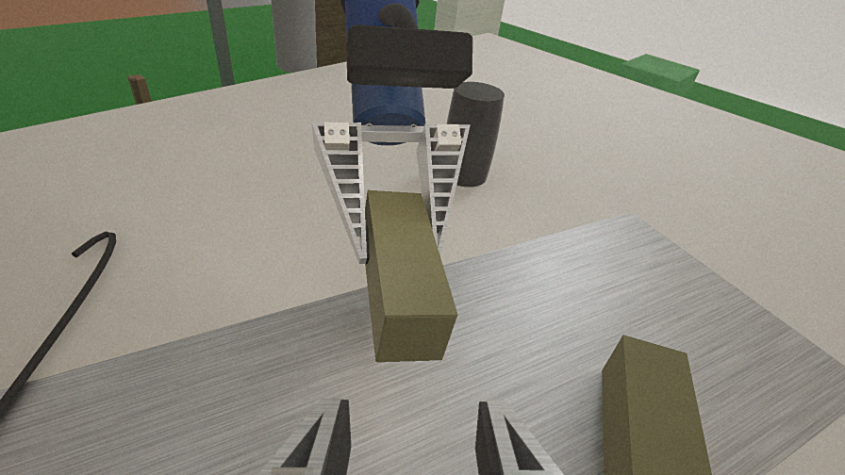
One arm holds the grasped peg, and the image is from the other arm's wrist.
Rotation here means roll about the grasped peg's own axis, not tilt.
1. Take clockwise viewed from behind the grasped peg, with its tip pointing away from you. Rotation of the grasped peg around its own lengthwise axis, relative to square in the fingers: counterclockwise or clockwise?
Counterclockwise
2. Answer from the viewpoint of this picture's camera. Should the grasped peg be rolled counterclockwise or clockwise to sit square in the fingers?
Counterclockwise
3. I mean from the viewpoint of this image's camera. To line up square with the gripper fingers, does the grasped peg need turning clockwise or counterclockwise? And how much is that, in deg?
Counterclockwise, 5°
